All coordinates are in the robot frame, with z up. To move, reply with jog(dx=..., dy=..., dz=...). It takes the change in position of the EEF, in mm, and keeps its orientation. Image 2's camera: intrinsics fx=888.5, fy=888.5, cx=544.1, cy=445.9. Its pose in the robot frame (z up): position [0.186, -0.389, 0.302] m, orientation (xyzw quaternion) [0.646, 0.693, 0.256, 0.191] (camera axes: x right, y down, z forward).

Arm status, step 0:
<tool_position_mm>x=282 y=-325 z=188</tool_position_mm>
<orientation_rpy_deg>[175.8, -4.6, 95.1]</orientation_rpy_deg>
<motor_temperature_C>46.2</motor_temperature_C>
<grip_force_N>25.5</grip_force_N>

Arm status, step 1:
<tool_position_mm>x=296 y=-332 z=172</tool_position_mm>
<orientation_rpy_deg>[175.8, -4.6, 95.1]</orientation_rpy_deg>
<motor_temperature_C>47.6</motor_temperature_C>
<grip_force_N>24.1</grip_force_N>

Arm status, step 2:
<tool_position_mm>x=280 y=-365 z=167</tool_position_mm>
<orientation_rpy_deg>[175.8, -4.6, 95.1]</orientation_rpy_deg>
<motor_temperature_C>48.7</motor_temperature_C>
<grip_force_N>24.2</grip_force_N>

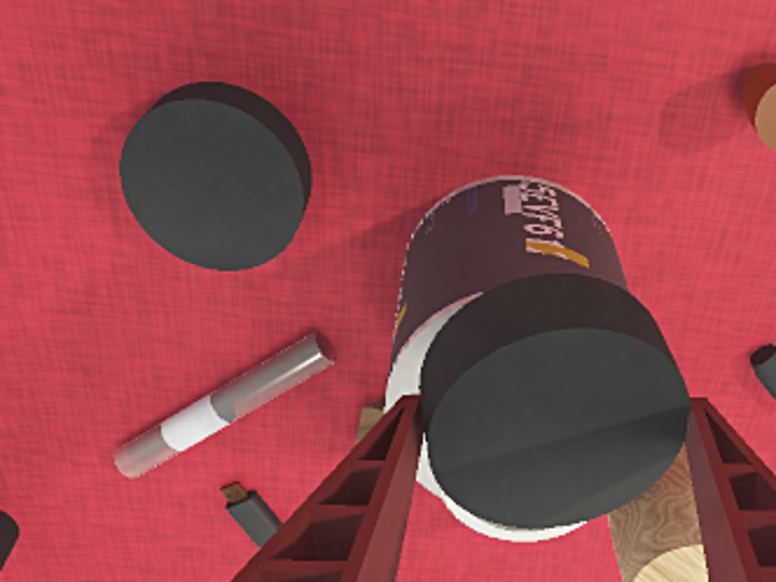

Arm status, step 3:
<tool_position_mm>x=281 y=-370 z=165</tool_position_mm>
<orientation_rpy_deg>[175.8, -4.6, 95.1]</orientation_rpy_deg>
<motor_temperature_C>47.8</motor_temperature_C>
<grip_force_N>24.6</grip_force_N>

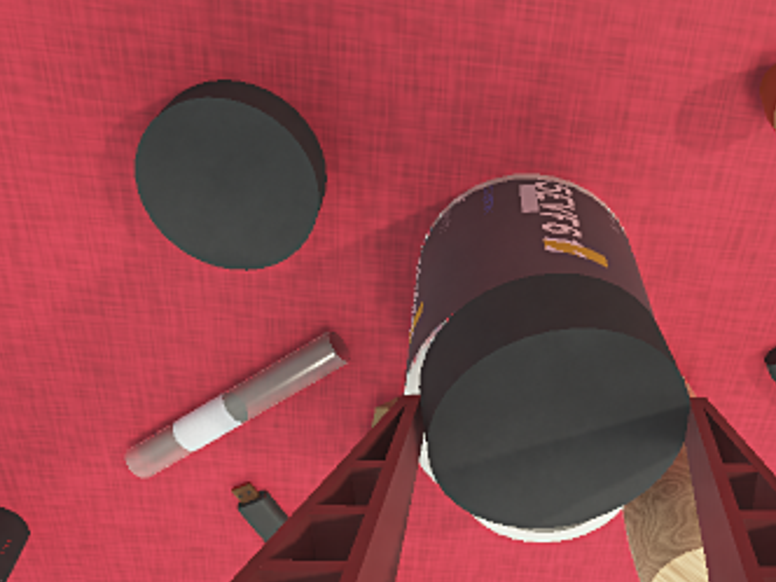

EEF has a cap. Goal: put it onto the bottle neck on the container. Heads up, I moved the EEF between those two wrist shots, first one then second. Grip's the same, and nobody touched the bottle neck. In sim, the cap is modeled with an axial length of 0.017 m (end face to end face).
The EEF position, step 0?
x=282 y=-325 z=188
